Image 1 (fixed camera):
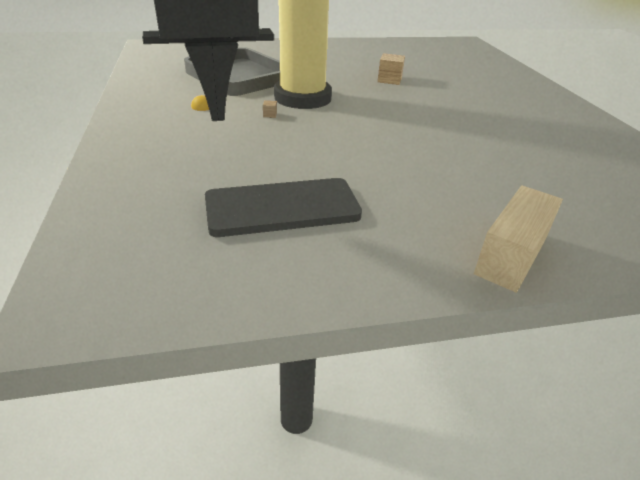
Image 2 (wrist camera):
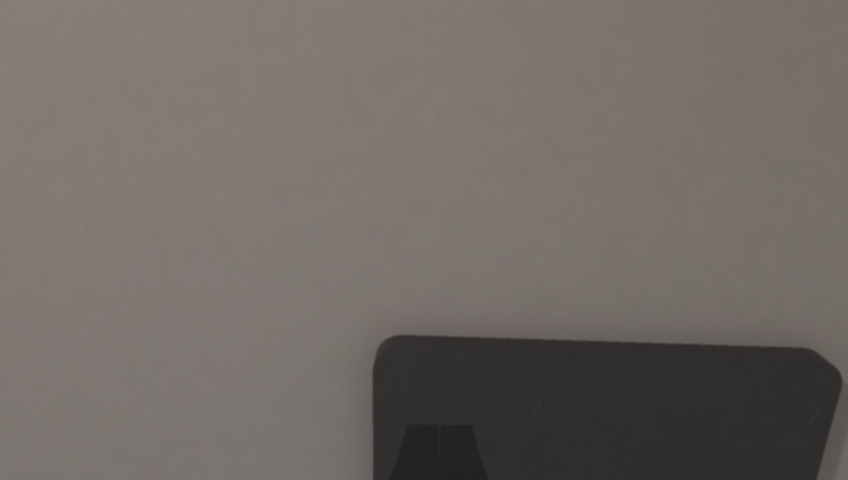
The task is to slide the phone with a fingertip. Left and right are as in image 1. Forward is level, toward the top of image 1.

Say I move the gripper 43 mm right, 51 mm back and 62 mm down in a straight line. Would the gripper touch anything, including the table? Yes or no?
No
